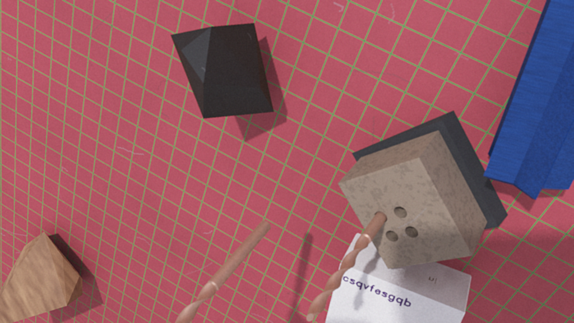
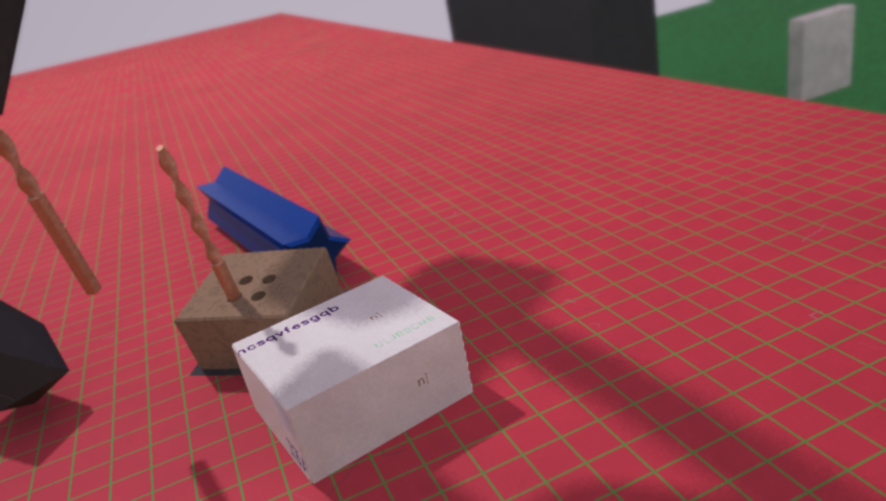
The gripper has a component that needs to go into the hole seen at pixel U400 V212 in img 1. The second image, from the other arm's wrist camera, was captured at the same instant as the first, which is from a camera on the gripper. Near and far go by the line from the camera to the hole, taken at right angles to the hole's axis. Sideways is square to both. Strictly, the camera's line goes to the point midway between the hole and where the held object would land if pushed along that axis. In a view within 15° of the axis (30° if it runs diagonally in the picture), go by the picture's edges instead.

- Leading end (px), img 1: (266, 224)
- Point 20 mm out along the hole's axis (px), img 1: (375, 249)
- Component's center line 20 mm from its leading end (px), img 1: (230, 266)
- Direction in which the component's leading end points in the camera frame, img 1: [0.51, -0.54, 0.67]
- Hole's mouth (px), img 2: (245, 280)
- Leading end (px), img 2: (94, 290)
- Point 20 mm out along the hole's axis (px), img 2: (218, 223)
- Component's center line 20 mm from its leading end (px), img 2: (53, 225)
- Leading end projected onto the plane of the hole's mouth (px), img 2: (137, 357)
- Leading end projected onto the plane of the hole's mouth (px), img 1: (301, 188)

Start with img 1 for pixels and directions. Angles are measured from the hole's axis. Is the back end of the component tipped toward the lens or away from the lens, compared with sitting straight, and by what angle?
Away from the lens, 4°

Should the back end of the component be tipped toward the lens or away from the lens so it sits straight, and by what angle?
Toward the lens, 4°

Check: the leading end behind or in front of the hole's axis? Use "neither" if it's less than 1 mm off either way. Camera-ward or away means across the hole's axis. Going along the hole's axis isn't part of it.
Behind

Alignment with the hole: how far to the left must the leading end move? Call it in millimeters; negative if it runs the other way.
-30.1
